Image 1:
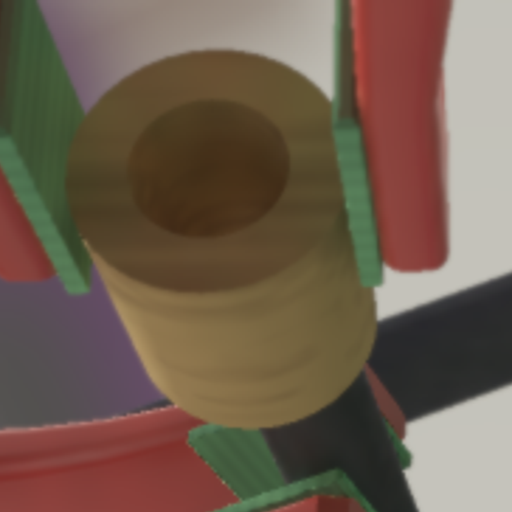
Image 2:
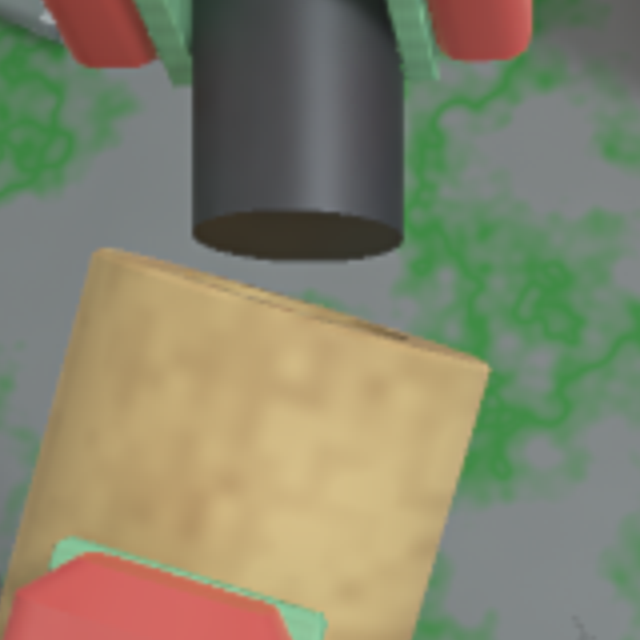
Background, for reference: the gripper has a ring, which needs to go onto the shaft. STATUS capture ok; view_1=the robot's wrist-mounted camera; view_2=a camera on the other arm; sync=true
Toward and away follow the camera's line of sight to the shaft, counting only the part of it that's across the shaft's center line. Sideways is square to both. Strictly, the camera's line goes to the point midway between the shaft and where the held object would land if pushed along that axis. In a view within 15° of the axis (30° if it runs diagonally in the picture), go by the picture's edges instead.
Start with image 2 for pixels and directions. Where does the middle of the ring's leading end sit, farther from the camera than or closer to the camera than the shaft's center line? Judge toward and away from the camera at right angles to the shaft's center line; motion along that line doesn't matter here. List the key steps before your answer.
Image 2: leading end at [297, 305], shaft at [298, 237]
Image 1: leading end at [257, 321], shaft at [292, 355]
Let g be the gap along the axis, d the offset away from image 2's camera, and s the offset to the right in image 2
s ≈ -0.1 mm
In image 2 it looks 3.2 mm out along the axis: 0.97 g + 0.25 d = 3.2
In image 1 it looks -1.5 mm across the axis (right is positive): 0.85 d + 0.53 s = -1.5
Solving: g = 3.7 mm, d = -1.7 mm
Final answer: Closer
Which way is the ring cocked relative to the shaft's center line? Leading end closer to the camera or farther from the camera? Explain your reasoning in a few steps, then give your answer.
If it were straight, the ring would be seen about 77° from end-on
It's seen about 92° from end-on
Its tail end leans 92 - 77 = 15° farther from the camera, so its leading end points closer to the camera
Final answer: Closer
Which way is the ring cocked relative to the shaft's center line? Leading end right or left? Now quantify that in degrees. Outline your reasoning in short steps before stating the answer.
Leading end at [297, 305]
10 mm back along its center line: [241, 505]
If it were straight, that would be at [298, 513]
The difference has a component of 57.0 px left
At about 21.24 px/mm, that's 57.0 / 21.24 = 2.7 mm
Its tail end leans asin(2.7 / 10) = 16° that way, so its leading end points right
Final answer: Right, 16°
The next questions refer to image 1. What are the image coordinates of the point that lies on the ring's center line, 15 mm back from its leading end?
[221, 208]
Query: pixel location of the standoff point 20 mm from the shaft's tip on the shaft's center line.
[201, 145]
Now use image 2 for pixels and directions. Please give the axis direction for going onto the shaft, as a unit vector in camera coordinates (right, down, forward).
[-0.02, -1.00, 0.08]
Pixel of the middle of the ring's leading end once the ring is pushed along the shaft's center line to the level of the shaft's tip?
[297, 228]
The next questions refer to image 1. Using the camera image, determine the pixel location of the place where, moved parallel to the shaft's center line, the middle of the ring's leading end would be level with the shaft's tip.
[273, 356]
